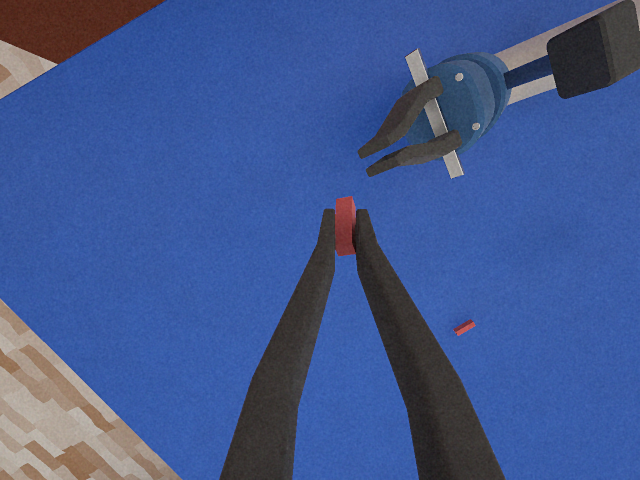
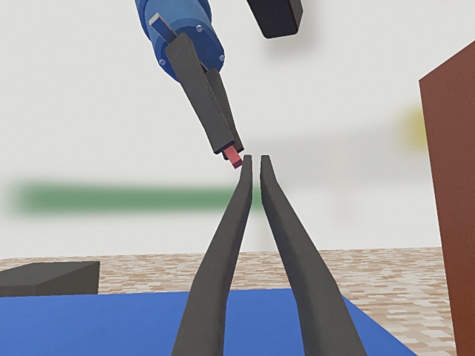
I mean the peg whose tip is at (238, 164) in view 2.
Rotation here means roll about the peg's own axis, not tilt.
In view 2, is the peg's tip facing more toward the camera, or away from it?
Toward
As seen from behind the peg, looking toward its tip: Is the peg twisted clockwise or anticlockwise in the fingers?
Anticlockwise
